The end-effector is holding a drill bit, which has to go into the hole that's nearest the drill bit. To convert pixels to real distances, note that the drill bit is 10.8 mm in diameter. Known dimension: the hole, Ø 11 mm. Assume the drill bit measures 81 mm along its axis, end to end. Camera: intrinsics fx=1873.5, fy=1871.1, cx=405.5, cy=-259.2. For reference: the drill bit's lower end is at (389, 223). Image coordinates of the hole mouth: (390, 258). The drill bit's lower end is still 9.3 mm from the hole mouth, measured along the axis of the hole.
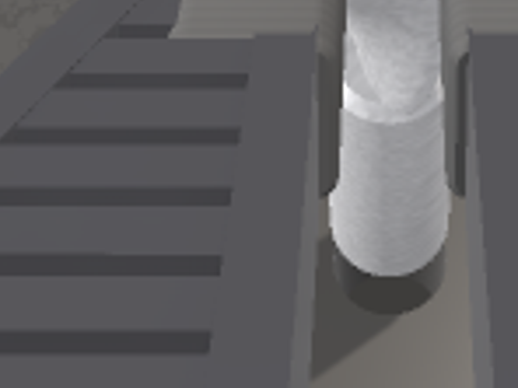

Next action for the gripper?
It's lined up and straight, so slide it straight in.
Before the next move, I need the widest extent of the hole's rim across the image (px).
114
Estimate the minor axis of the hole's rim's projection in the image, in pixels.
110
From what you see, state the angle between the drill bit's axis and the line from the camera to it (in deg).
20.6
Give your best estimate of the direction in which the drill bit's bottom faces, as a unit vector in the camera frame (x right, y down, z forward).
[-0.01, 0.57, 0.82]
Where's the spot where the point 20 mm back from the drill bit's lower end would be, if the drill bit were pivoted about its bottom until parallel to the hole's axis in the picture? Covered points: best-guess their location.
(389, 136)
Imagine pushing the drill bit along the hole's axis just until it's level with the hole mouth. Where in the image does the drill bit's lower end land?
(389, 258)
